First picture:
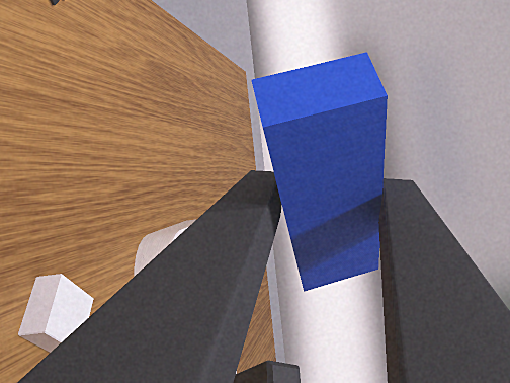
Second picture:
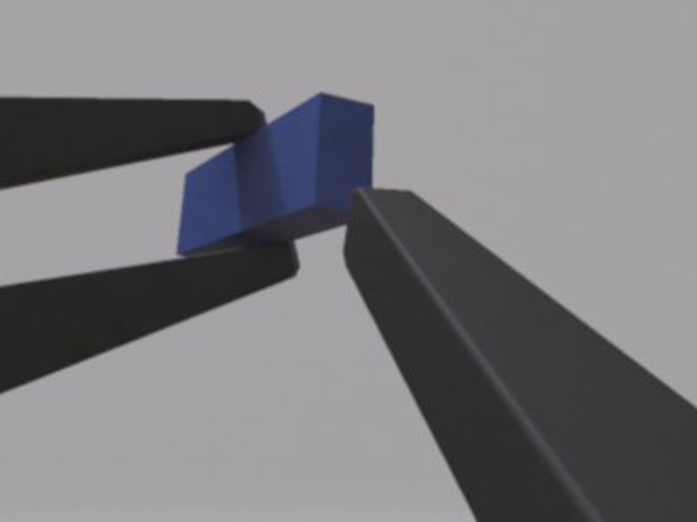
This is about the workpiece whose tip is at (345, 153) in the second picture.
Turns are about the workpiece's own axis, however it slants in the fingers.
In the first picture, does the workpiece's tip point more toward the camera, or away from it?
Away
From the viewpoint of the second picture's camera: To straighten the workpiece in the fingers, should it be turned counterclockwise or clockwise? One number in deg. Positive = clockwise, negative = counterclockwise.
-20
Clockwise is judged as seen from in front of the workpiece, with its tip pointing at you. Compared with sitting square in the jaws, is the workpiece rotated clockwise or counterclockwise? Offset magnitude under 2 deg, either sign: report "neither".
Clockwise
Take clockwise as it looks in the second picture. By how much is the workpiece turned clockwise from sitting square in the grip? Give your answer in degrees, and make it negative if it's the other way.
20
